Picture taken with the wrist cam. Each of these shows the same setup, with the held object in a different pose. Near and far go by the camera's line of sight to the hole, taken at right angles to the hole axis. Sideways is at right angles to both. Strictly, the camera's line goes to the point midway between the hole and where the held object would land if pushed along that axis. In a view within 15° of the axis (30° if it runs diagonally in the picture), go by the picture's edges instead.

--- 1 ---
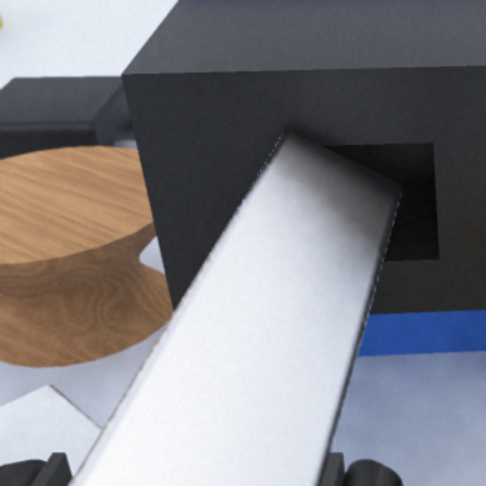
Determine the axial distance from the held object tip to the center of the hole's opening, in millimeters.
2.5 mm

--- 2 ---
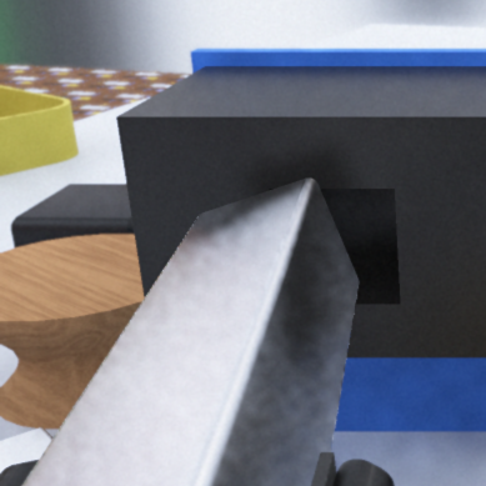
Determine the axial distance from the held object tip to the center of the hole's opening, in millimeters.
11.4 mm

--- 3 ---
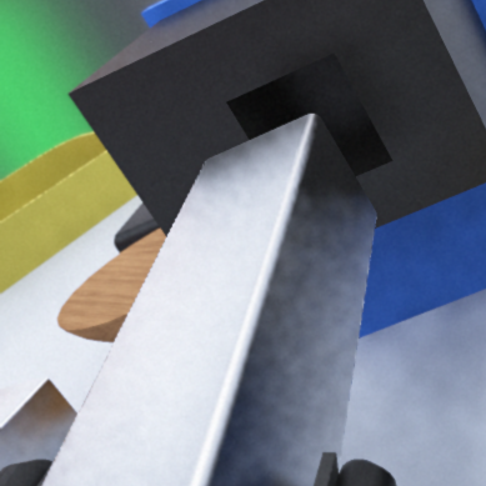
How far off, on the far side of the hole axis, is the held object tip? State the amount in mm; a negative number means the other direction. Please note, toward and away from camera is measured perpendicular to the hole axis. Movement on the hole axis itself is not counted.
+1.0
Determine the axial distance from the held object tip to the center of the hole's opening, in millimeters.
21.3 mm

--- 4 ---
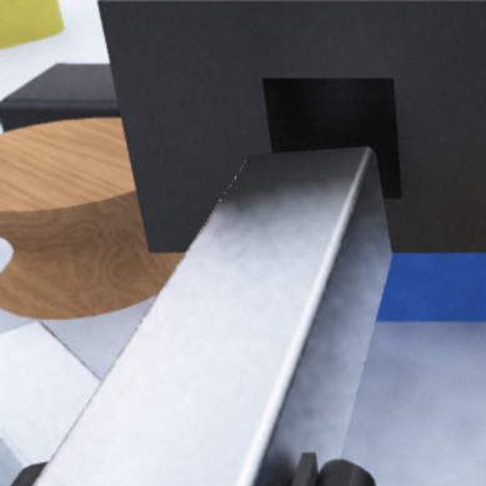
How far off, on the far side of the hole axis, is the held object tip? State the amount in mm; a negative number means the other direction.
+6.5
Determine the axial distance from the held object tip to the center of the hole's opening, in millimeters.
12.4 mm

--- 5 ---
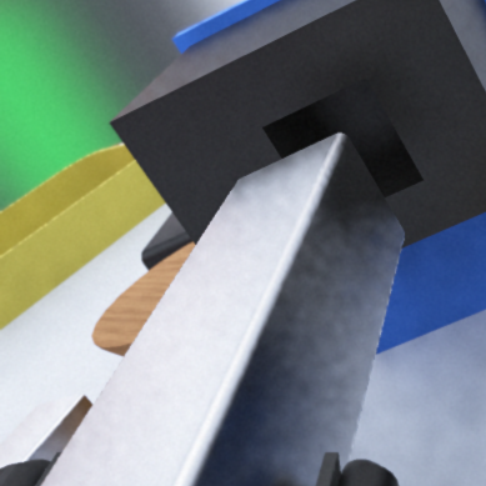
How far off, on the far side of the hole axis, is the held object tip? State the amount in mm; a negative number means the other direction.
-0.3
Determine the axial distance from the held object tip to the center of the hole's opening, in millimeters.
24.1 mm

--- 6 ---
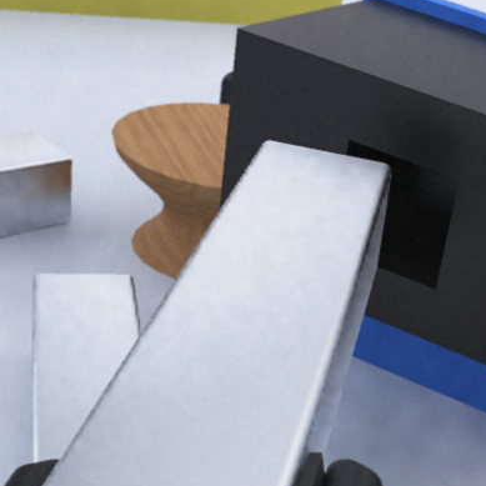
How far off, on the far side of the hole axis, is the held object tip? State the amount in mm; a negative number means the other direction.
+0.2
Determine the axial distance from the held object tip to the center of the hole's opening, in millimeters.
16.5 mm

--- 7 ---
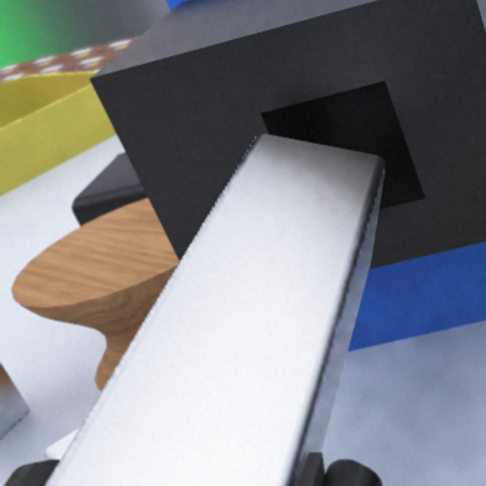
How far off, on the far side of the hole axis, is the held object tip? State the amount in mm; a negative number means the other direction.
+4.7
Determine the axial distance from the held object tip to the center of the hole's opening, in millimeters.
10.4 mm

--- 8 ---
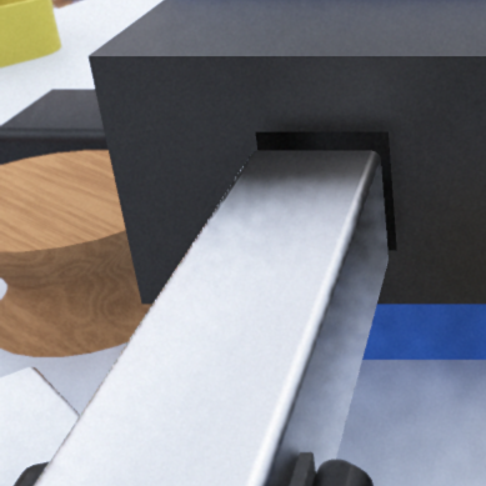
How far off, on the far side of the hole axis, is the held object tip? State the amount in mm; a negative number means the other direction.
0.0
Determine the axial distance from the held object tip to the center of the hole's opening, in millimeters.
6.7 mm
